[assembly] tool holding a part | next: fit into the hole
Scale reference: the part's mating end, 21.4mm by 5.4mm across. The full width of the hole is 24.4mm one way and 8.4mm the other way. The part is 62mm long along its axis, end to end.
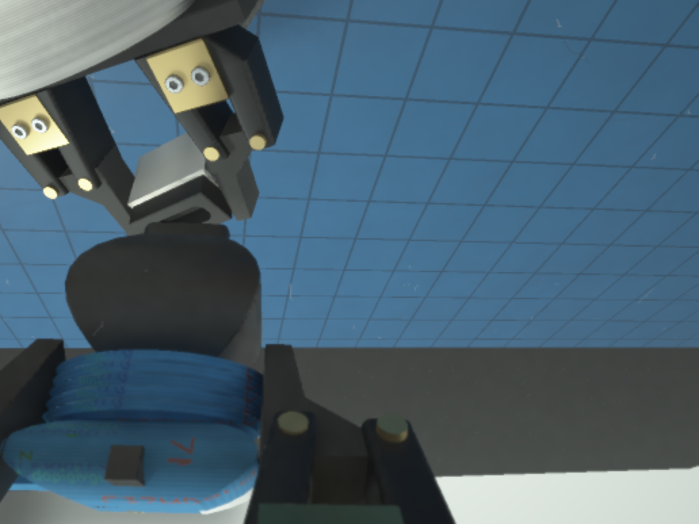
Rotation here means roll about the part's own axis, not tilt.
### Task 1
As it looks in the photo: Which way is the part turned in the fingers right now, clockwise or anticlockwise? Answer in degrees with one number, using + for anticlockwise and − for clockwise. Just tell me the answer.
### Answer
0
